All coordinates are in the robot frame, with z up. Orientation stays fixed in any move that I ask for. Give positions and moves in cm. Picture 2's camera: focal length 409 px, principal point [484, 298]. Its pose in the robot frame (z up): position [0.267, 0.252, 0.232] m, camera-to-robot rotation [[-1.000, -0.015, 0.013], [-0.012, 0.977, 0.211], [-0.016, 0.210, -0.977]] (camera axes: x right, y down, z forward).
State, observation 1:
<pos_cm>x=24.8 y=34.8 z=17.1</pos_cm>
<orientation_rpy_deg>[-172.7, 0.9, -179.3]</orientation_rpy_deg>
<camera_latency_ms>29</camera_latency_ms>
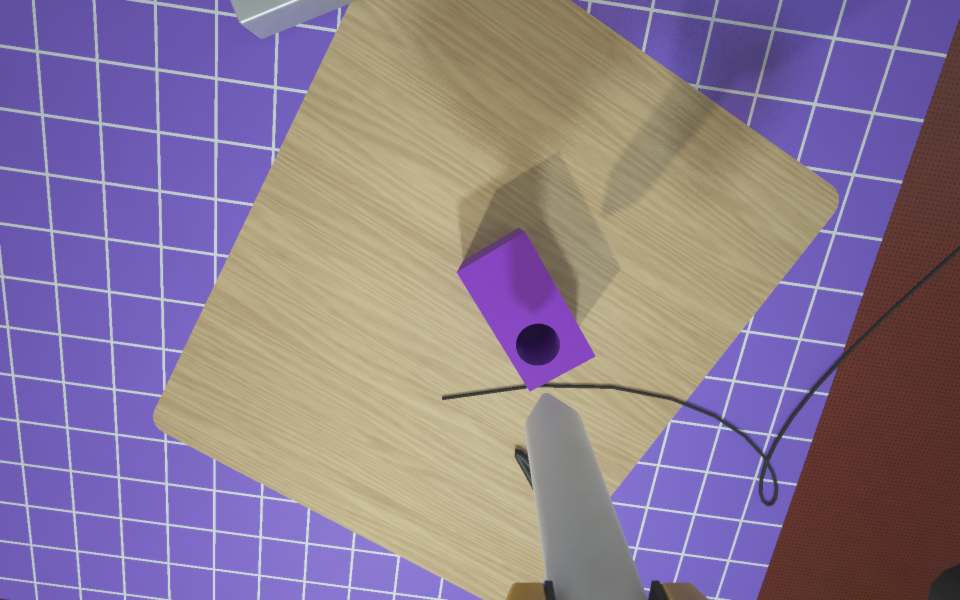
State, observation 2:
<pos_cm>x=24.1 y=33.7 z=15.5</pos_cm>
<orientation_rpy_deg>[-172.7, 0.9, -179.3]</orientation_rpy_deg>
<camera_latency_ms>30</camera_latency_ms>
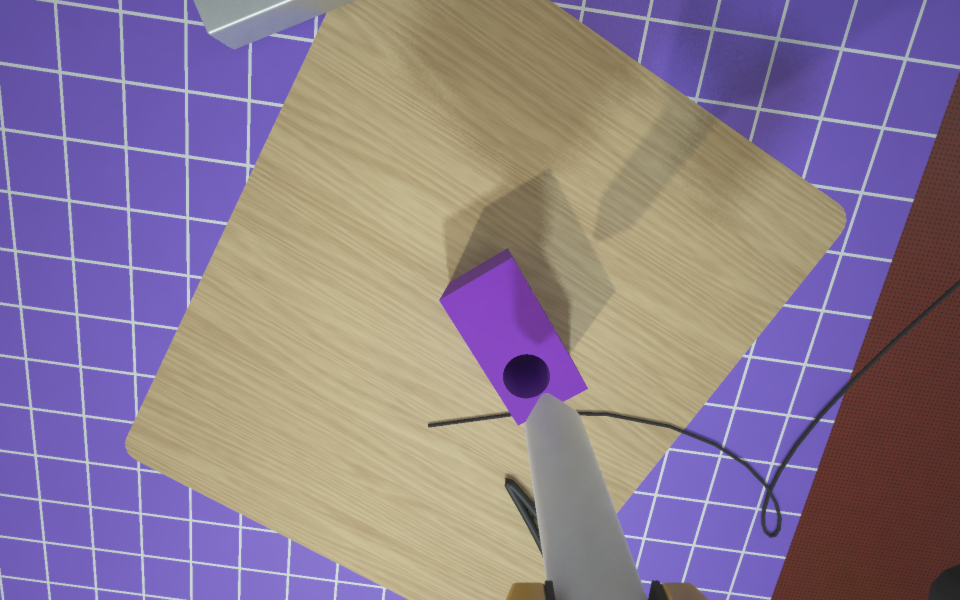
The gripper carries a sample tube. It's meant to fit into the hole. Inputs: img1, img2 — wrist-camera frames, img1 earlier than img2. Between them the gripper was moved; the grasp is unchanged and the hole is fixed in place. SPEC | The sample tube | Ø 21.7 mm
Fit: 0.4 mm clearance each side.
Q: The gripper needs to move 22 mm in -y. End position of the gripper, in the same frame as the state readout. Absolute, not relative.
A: x=24.1 y=31.5 z=15.5

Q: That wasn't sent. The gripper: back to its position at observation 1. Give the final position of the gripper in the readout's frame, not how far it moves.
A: x=24.8 y=34.8 z=17.1
